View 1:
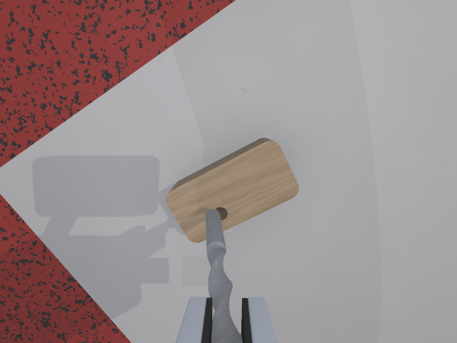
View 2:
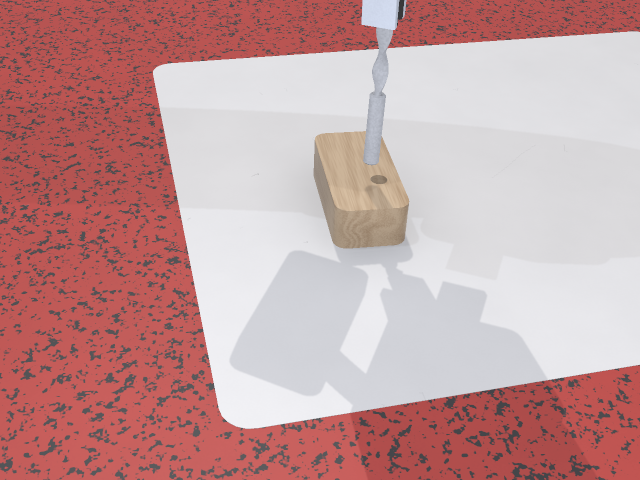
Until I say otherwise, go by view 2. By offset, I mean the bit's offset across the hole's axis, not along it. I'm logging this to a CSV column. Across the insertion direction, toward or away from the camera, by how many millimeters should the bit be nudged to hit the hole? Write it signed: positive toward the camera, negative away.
-3.0

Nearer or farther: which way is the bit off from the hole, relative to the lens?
Nearer

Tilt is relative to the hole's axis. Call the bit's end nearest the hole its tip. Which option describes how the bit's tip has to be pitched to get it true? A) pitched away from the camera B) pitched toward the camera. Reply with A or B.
A

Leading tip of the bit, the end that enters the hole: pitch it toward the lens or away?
Away

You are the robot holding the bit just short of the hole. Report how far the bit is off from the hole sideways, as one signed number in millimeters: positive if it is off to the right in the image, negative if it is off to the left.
-4.8 mm

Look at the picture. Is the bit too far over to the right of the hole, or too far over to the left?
left
